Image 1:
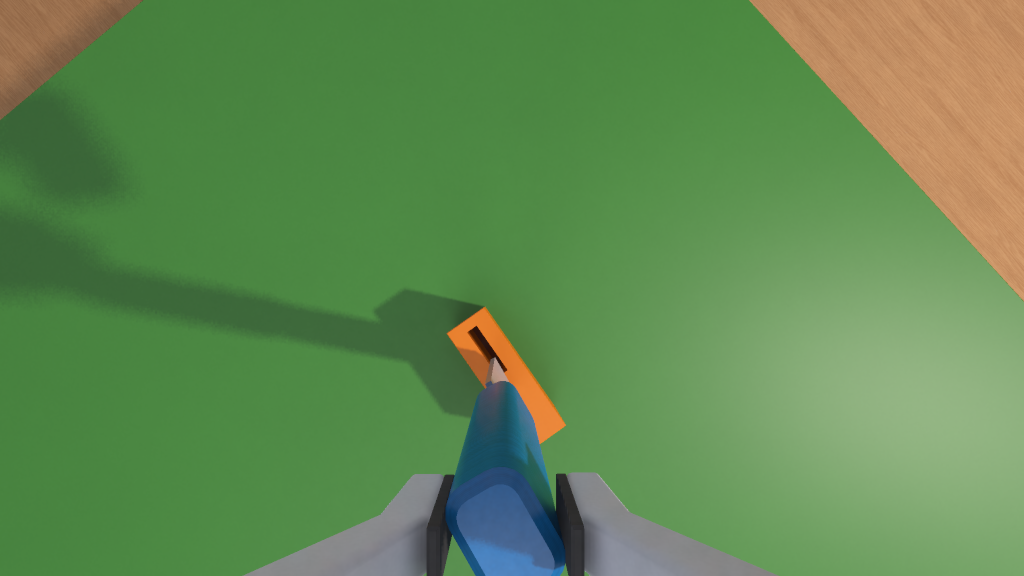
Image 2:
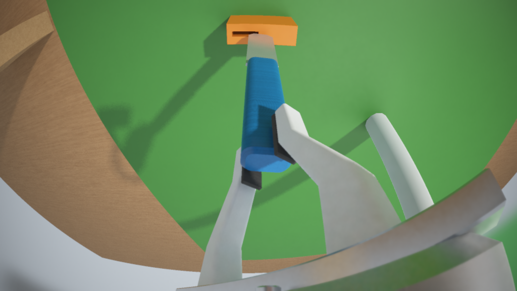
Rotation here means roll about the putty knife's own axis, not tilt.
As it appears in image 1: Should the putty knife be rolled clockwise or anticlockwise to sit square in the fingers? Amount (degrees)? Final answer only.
30° clockwise
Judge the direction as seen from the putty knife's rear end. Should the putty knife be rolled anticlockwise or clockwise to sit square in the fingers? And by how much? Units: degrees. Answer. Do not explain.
30° clockwise
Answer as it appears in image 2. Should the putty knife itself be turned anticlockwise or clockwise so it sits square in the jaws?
clockwise
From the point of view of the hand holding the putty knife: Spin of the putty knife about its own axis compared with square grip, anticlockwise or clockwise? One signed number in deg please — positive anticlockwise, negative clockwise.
30
